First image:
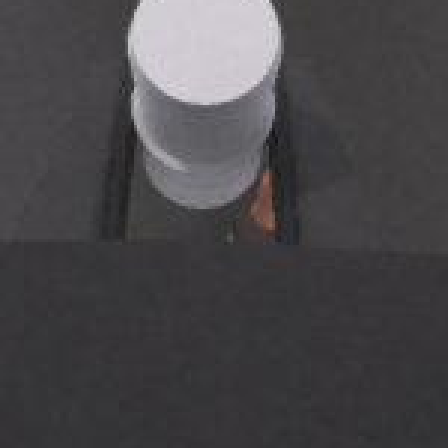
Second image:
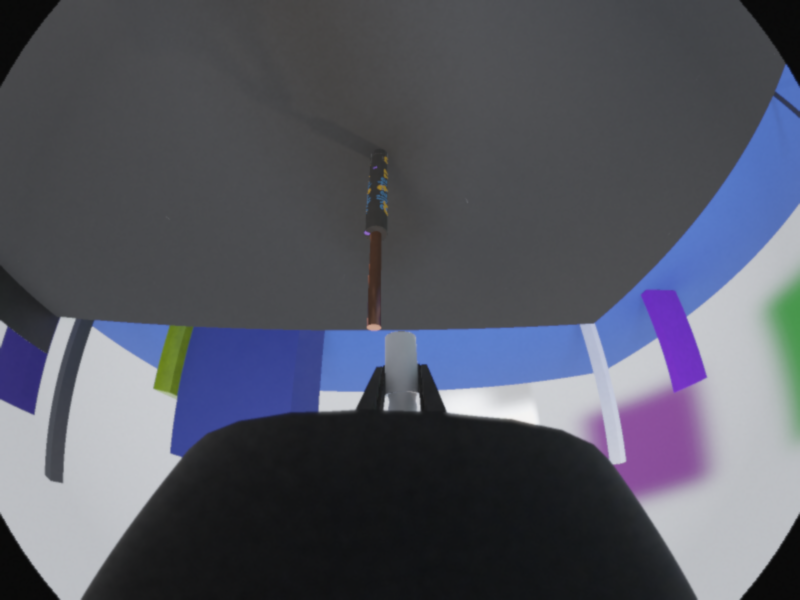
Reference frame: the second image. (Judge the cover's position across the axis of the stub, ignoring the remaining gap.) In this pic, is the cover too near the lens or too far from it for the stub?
Too near
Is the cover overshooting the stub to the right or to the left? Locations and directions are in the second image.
right
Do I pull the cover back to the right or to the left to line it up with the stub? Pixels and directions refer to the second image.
left
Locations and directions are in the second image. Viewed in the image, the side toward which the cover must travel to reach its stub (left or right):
Left
